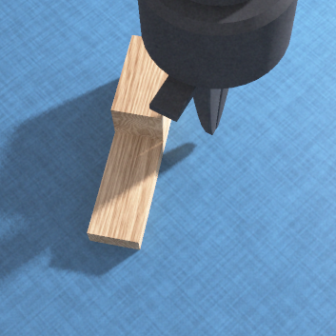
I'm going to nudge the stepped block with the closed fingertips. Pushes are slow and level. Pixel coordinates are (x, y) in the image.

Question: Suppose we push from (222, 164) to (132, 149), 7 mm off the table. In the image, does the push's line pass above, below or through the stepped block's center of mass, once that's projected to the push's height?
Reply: Below it

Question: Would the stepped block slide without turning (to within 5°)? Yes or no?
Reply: No
